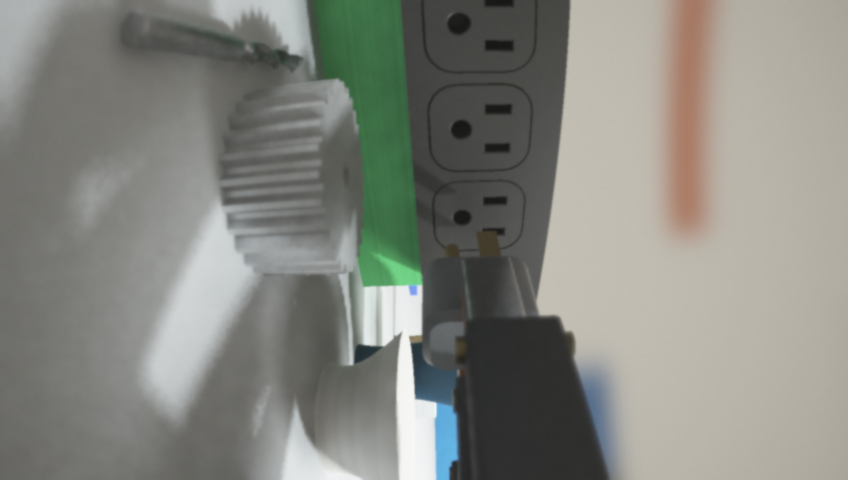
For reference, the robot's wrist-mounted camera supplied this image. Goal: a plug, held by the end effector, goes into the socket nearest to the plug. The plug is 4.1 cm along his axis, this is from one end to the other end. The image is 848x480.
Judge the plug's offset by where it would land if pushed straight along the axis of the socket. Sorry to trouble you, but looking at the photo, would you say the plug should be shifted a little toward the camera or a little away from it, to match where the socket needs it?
toward

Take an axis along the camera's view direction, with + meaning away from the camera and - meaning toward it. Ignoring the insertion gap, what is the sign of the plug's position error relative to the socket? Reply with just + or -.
+

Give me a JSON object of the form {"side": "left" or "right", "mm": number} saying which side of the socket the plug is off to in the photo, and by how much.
{"side": "left", "mm": 4.6}

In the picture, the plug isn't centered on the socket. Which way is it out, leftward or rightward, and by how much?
Leftward, 4.6 mm
